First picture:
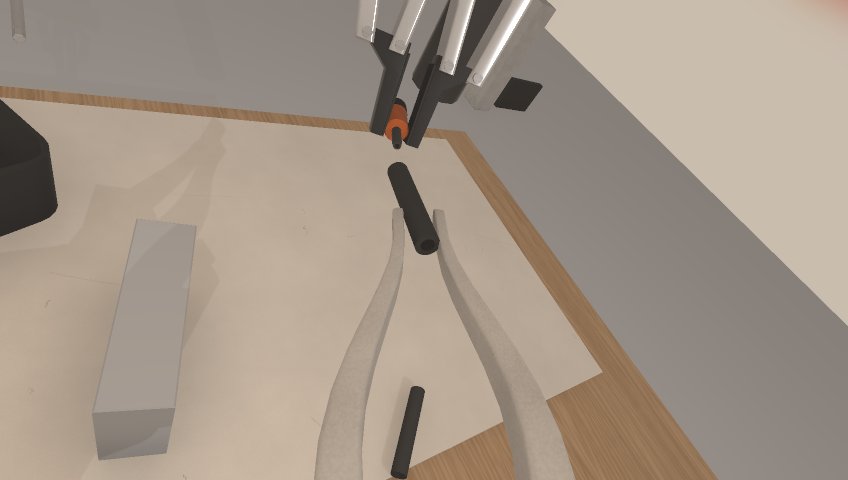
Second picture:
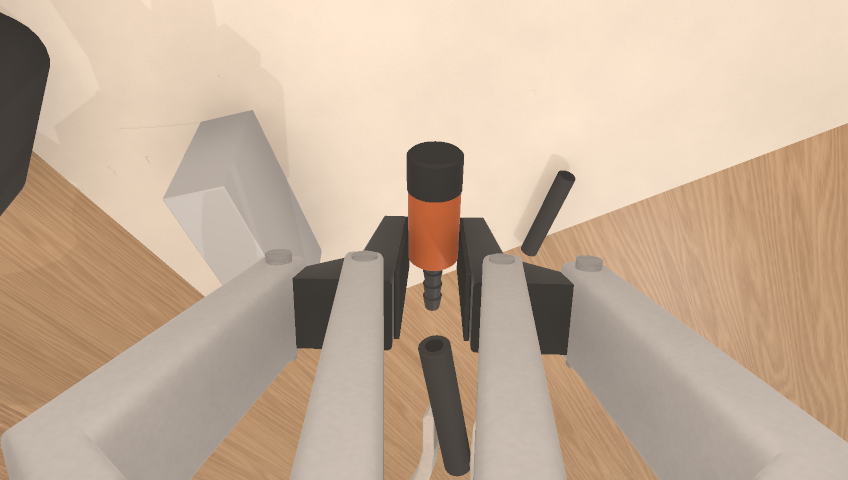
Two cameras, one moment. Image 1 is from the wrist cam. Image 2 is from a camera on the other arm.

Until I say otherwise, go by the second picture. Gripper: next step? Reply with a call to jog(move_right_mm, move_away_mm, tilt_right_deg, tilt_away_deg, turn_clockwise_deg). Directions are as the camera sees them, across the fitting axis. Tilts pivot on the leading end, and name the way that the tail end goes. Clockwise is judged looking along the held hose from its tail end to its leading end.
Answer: jog(-0.8, -3.0, -10, 4, 0)
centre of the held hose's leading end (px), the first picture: x=397, y=170
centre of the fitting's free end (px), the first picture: x=397, y=145
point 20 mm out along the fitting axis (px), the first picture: x=398, y=167
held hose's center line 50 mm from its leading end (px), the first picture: x=427, y=243
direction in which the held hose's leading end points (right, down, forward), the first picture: [-0.25, -0.62, 0.74]
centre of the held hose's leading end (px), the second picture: x=434, y=345
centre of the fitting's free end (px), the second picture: x=432, y=305
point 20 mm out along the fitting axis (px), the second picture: x=430, y=360
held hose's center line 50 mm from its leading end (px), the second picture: x=457, y=461
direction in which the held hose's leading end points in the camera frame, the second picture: [-0.16, -0.84, -0.51]
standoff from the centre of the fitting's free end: 17.2 mm
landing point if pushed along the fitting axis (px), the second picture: x=435, y=298
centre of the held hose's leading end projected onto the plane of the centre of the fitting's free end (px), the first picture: x=396, y=151

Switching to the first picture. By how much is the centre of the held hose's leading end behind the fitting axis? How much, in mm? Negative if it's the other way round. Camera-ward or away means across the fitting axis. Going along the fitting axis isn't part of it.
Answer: 3.1

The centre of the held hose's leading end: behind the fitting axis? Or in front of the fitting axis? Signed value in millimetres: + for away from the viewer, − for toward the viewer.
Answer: 3.1
